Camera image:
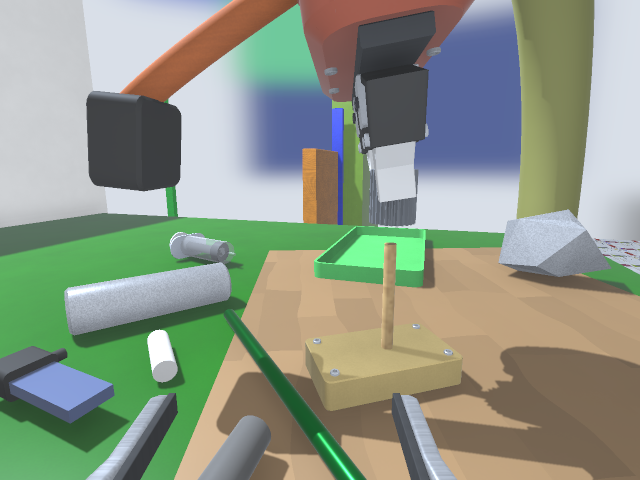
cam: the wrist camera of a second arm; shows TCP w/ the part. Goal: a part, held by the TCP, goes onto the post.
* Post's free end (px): (390, 243)
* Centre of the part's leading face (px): (391, 222)
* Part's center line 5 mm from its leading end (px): (392, 211)
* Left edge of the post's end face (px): (384, 243)
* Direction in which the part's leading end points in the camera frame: [0.00, 0.98, 0.21]
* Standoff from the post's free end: 10.3 mm
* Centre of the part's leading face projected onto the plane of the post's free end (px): (391, 244)
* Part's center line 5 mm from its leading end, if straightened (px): (392, 211)
